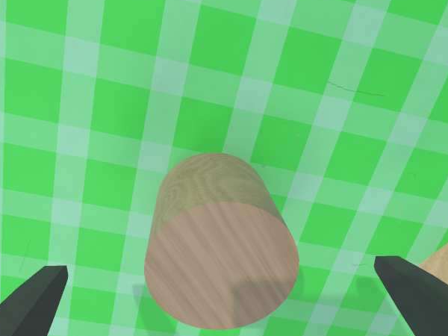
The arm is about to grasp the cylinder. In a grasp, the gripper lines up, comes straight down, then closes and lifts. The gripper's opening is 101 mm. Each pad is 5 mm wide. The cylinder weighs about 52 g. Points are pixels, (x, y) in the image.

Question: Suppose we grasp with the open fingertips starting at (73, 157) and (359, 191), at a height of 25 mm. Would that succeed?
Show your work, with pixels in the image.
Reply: Way in: clear.
The fingers overlap it by 20 mm from their tips.
They meet a corner or a slope.
That's too steep for friction to hold.
Answer: No.
